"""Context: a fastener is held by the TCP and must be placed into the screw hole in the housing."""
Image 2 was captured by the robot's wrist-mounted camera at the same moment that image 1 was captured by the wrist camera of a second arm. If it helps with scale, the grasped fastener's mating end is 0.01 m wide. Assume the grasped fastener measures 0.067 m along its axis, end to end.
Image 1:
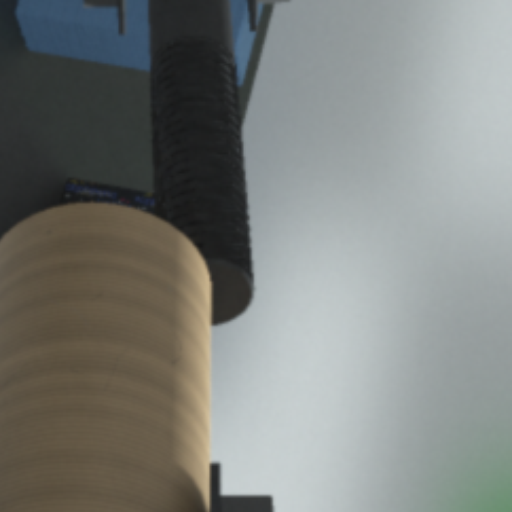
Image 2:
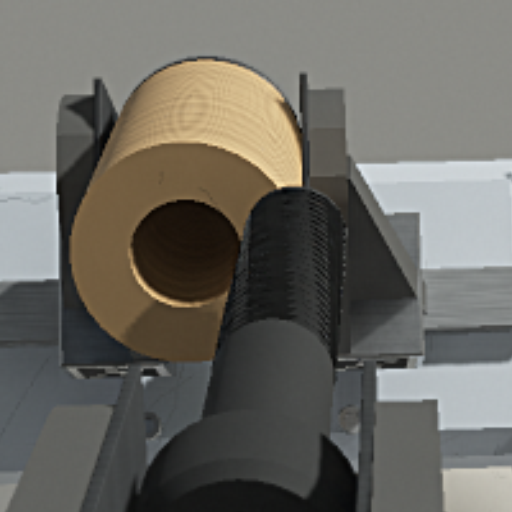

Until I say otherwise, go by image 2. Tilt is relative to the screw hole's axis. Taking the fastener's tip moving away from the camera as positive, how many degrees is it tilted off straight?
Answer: -4°
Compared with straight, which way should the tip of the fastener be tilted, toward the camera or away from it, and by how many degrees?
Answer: Away from the camera, 4°
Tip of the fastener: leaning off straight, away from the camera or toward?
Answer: Toward
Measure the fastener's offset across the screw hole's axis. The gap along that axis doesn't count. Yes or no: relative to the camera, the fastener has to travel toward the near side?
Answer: No
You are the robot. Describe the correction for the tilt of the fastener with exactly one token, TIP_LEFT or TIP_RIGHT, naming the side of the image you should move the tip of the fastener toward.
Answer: TIP_LEFT
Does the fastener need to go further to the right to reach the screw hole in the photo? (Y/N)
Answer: N
